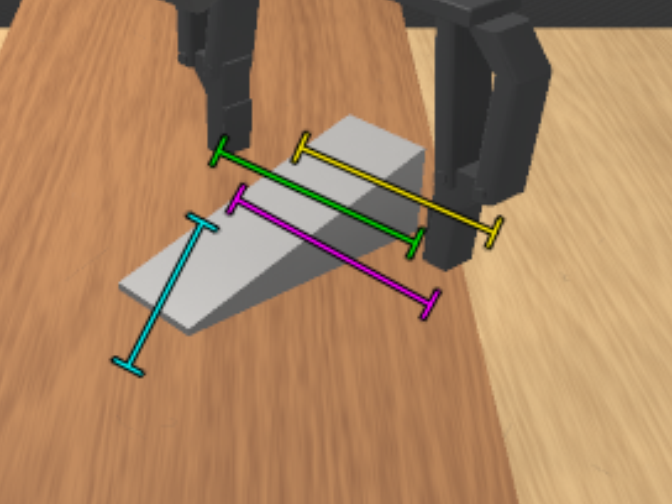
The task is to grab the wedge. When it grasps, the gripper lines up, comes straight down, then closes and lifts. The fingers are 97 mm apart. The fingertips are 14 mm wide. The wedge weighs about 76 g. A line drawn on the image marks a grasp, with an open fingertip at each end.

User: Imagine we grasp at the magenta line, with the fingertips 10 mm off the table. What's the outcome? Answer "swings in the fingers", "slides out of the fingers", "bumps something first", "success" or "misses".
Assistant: success
